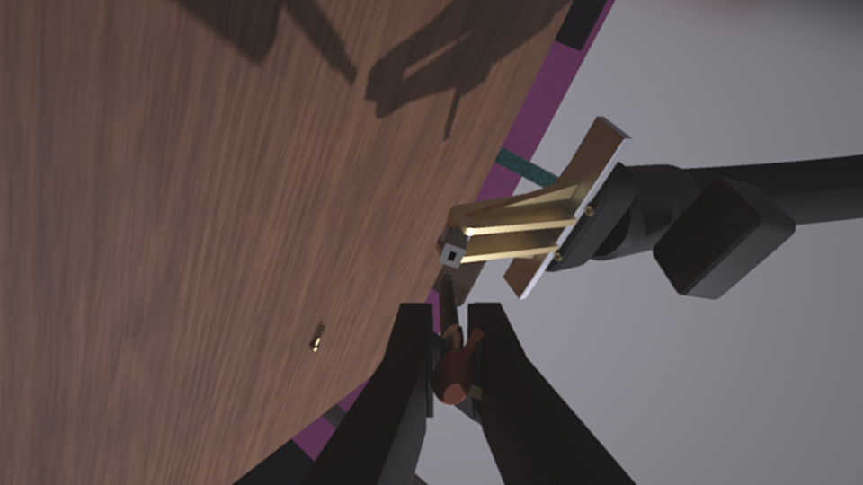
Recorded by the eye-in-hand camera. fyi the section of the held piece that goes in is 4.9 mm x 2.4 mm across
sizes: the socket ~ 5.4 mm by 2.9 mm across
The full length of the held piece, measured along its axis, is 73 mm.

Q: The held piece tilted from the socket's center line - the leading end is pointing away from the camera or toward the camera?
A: away
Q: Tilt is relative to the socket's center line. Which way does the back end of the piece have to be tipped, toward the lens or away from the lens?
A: Away from the lens
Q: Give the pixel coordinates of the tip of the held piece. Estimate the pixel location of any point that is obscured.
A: [445, 277]
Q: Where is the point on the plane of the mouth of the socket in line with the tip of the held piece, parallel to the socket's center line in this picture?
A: [450, 258]
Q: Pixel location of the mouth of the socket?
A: [452, 256]
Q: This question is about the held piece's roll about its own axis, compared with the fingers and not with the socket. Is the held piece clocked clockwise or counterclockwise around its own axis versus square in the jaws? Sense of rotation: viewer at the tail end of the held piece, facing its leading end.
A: clockwise
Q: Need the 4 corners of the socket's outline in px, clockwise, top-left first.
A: [450, 250], [457, 253], [453, 261], [447, 259]
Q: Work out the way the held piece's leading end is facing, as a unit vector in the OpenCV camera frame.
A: [0.00, -0.32, 0.95]
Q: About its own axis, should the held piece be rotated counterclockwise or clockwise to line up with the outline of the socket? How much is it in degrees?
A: Unclear from this view: probably between 6° clockwise and 23° counterclockwise. I'd look again from closer, or from another side.
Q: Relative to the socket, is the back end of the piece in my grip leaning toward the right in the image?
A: Yes
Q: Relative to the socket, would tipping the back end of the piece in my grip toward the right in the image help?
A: No
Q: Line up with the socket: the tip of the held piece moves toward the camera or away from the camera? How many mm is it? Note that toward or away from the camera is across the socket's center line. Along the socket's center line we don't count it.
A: 1.3 mm toward
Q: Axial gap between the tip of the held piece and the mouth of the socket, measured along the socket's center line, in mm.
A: 12.6 mm
